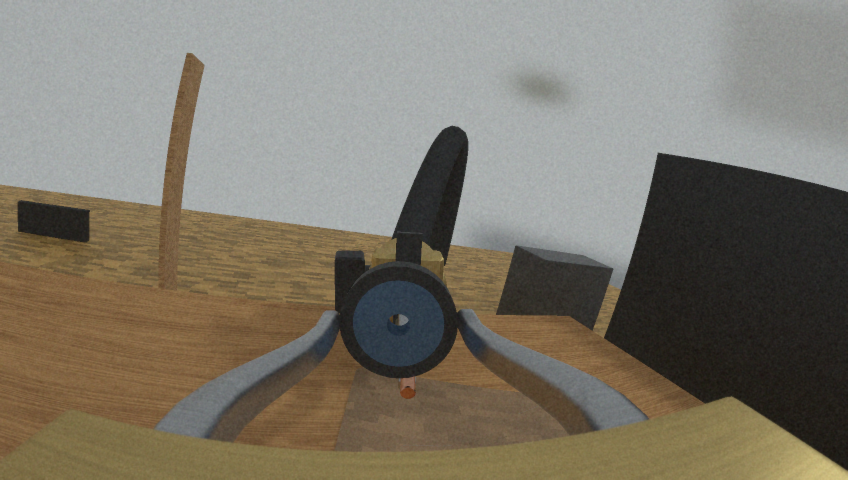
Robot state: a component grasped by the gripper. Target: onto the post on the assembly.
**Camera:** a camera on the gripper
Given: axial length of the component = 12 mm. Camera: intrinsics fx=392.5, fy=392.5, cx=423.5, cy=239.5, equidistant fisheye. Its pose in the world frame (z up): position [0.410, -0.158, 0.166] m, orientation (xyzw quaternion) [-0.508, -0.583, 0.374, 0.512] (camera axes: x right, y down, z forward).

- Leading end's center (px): (399, 315)
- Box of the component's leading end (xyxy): [344, 261, 454, 365]
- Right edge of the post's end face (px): (414, 393)
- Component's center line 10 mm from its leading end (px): (398, 323)
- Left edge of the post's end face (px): (401, 393)
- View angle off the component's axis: 17 deg
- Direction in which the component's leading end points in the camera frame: [-0.03, -0.11, 0.99]
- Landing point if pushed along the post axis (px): (399, 312)
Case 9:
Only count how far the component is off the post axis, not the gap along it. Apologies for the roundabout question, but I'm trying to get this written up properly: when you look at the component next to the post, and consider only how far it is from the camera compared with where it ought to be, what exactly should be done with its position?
Move it farther from the camera
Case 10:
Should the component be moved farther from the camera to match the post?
Yes
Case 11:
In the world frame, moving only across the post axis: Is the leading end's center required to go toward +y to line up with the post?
Yes
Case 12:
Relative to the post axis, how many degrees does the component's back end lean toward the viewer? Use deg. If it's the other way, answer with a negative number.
+3
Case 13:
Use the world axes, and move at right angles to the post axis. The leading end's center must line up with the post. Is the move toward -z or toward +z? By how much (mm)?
35.4 mm -z
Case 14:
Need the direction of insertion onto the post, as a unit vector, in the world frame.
[-1.00, 0.00, -0.05]
